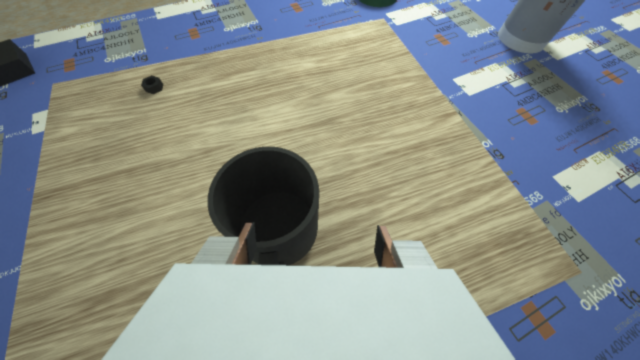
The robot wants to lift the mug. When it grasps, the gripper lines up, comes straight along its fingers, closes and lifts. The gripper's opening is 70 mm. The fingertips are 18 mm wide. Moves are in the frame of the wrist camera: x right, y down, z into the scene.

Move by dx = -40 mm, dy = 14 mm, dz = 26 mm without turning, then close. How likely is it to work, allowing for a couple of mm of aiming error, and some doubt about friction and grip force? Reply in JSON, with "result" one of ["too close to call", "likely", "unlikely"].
{"result": "likely"}

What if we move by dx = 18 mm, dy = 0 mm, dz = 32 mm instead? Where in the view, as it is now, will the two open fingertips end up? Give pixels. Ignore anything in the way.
[292, 226] and [390, 228]

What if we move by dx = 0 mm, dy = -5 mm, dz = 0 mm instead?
[255, 227] and [375, 229]

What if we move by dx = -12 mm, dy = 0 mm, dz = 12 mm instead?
[241, 231] and [352, 234]

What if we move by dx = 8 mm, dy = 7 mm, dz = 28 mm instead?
[277, 237] and [378, 239]

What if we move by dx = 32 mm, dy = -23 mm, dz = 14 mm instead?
[311, 195] and [421, 198]

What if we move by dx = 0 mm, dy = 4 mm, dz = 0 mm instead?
[255, 243] and [375, 246]

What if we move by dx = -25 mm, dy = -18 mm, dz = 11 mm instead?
[221, 203] and [332, 205]
